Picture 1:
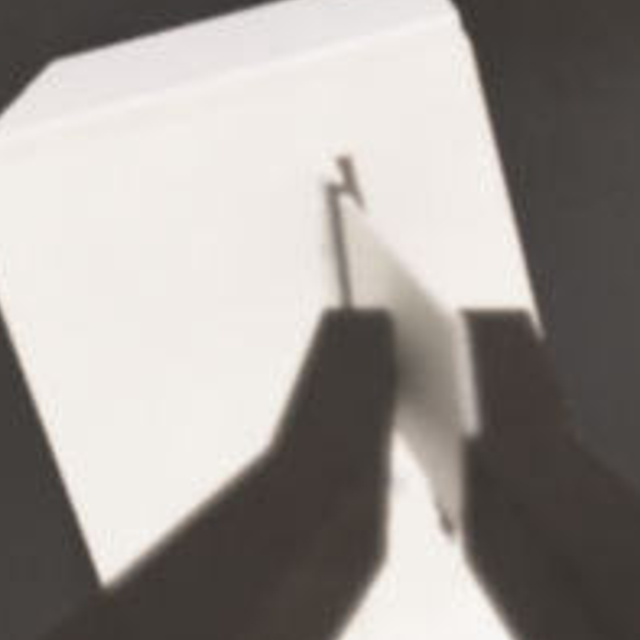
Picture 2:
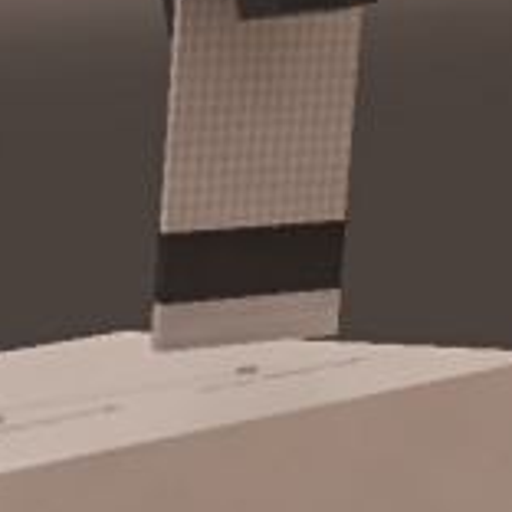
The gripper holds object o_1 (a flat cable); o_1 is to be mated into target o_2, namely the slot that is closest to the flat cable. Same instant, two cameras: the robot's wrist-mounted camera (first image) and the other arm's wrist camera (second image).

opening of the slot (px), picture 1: (366, 242)
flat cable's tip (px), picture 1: (335, 261)
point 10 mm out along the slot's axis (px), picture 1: (370, 273)
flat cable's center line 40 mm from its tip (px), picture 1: (434, 396)
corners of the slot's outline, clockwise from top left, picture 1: (335, 159), (350, 154), (397, 321), (382, 325)
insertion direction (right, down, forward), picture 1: [-0.08, -0.27, 0.96]
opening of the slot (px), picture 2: (281, 374)
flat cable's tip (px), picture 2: (245, 342)
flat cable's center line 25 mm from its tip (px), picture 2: (268, 44)
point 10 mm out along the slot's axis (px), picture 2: (273, 254)
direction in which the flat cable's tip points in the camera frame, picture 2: [-0.08, 0.97, 0.23]
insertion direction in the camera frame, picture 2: [0.06, 0.99, 0.12]
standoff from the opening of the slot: 2.6 mm
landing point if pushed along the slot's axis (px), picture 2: (247, 373)
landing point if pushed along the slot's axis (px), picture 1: (334, 253)

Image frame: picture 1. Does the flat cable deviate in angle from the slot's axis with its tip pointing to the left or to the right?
left

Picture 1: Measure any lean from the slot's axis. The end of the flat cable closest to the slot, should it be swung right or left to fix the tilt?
It should be swung right.

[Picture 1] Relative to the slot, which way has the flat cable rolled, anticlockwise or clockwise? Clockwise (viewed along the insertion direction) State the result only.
clockwise

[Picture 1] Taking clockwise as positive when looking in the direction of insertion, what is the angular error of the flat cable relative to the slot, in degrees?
8°

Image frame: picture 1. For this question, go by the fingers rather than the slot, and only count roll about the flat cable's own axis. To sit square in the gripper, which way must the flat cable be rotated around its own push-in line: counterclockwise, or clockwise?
It must be rotated clockwise, by 7 degrees.

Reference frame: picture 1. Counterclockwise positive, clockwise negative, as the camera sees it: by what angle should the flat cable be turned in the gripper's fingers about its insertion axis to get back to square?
-7°

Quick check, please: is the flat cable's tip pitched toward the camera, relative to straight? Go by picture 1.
No

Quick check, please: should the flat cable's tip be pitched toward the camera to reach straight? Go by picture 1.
Yes

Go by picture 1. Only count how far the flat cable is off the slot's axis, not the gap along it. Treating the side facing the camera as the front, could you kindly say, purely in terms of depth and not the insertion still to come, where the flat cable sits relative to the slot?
Behind it

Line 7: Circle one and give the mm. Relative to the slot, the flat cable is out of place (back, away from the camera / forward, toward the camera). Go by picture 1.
Back, away from the camera, 0.9 mm

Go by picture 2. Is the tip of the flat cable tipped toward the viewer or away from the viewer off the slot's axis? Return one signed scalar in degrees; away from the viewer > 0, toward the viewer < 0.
7

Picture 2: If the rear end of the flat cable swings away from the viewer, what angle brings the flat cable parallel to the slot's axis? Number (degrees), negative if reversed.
7
